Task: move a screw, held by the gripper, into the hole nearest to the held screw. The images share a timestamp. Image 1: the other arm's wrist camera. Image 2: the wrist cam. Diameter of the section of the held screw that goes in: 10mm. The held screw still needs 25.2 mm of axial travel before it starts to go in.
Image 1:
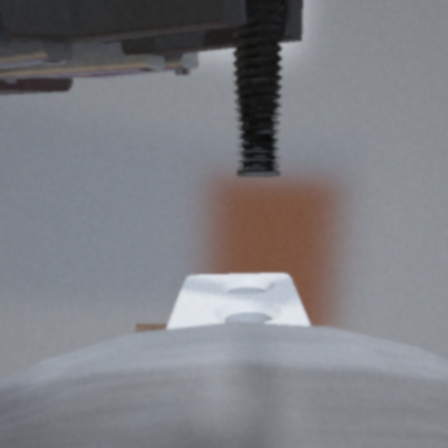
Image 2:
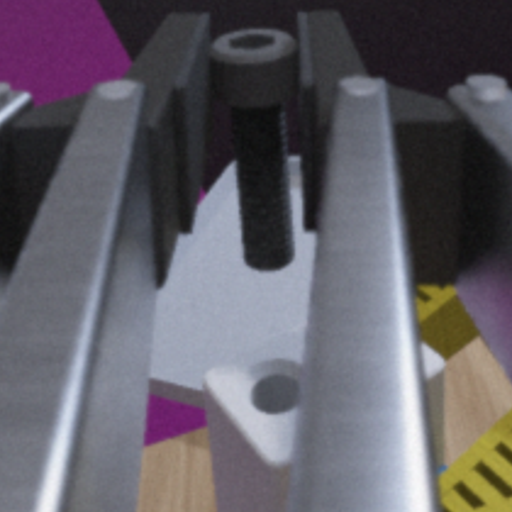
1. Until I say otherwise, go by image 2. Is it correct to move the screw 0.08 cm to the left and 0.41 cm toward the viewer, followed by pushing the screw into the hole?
Yes. It's already straight, so go ahead.
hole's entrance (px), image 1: (246, 285)
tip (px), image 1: (258, 175)
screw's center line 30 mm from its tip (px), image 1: (256, 2)
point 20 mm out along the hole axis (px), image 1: (244, 199)
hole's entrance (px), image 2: (275, 385)
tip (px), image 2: (269, 257)
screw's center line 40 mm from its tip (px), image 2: (253, 56)
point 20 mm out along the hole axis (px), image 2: (268, 295)
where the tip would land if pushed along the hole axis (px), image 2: (278, 369)
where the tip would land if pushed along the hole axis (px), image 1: (259, 288)
